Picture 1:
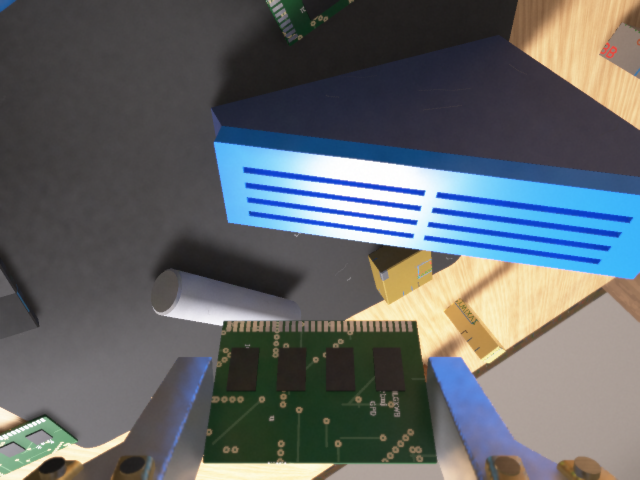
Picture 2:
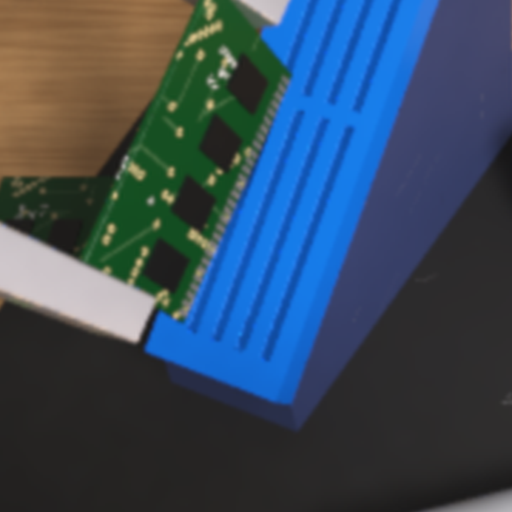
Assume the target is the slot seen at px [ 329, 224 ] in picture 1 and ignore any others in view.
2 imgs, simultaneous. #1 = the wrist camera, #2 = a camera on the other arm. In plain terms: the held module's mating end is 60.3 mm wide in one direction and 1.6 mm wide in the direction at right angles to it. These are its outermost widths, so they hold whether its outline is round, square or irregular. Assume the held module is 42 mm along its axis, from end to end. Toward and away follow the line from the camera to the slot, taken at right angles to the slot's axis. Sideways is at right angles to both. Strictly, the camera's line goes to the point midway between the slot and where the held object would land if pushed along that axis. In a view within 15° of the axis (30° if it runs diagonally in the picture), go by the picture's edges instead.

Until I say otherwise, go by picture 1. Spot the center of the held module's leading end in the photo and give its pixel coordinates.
(319, 321)
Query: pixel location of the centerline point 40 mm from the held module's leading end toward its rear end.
(319, 455)
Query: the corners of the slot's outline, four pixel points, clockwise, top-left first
(249, 211), (413, 233), (412, 238), (249, 215)
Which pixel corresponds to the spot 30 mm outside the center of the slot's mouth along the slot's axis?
(316, 291)
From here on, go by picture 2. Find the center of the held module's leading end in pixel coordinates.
(236, 196)
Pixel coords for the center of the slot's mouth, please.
(307, 242)
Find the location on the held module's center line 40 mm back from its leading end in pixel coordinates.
(152, 120)
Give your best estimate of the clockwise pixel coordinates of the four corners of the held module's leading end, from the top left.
(285, 77), (291, 79), (185, 320), (179, 317)
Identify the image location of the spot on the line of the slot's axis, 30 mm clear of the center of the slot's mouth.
(251, 218)
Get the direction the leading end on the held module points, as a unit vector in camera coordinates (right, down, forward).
[0.20, 0.26, 0.94]
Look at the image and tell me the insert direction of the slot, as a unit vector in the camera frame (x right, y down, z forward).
[0.26, 0.11, 0.96]
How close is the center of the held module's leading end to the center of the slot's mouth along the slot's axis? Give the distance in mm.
41 mm
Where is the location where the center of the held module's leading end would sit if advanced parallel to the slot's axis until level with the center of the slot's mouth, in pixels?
(313, 231)
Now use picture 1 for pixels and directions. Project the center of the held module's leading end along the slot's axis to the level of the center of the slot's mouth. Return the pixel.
(337, 226)
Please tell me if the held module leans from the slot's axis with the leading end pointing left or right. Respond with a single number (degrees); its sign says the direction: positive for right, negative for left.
-9.4
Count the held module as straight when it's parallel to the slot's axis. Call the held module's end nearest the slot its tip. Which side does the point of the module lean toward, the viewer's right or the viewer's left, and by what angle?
The viewer's left, 9.4°
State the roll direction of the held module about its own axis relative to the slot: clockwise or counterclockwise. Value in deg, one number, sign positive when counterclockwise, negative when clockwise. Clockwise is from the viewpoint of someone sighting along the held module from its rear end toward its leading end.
1.3
